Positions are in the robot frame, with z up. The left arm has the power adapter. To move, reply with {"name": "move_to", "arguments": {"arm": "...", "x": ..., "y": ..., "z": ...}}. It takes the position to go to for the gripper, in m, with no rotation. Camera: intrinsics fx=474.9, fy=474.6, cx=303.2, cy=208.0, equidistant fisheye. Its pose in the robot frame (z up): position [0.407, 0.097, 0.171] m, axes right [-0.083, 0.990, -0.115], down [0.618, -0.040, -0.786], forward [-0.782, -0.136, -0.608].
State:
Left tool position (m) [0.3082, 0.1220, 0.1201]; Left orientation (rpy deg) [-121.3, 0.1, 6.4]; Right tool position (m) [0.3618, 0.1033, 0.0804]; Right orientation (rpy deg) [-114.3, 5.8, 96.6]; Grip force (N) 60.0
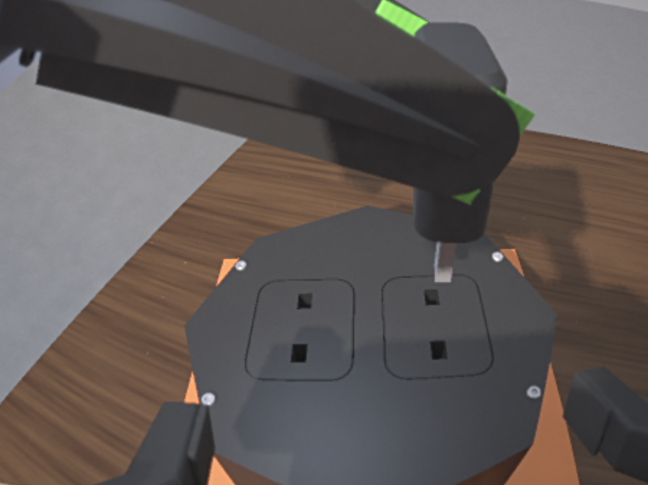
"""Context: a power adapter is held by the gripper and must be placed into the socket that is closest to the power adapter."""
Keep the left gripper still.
{"name": "move_to", "arguments": {"arm": "left", "x": 0.3082, "y": 0.1220, "z": 0.1201}}
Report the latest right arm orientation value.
[-114.3, 5.8, 96.6]
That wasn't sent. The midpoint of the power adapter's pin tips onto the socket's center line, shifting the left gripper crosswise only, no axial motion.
{"name": "move_to", "arguments": {"arm": "left", "x": 0.3101, "y": 0.1228, "z": 0.1201}}
